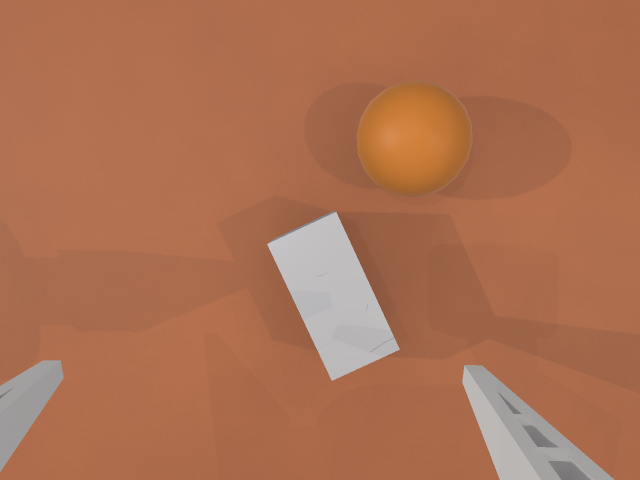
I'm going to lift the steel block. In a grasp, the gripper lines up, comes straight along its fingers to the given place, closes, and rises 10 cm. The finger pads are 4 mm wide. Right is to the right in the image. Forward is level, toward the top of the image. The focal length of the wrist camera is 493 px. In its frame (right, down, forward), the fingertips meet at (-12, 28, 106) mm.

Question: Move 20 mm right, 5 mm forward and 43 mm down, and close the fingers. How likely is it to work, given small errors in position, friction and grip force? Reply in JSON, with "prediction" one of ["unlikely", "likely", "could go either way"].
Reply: {"prediction": "could go either way"}

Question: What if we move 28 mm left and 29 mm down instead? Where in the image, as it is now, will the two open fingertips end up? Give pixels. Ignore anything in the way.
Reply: (11, 335) and (329, 339)

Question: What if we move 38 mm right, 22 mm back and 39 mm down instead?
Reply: (259, 399) and (547, 402)
